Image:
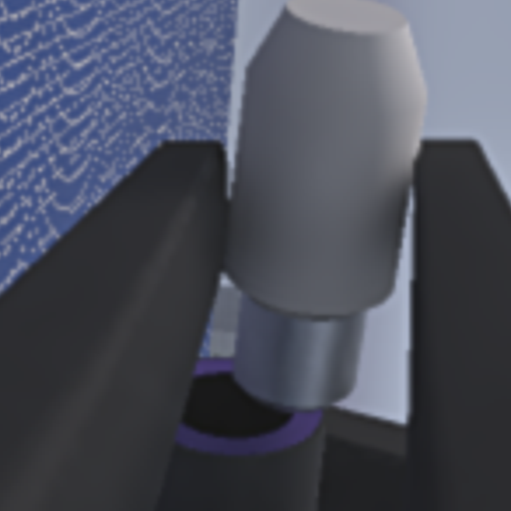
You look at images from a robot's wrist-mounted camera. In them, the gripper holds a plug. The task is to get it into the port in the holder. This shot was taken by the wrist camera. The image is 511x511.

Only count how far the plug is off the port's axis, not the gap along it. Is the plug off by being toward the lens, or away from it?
Toward the lens, 1 mm.

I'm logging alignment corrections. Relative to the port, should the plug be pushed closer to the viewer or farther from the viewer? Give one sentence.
It should be pushed farther from the viewer.

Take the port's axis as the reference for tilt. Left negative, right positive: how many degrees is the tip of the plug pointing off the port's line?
-2°

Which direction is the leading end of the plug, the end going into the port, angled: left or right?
left

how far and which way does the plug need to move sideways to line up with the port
6 mm left

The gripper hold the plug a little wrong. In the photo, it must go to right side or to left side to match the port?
Left side

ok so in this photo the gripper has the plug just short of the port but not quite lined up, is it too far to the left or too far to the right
too far to the right
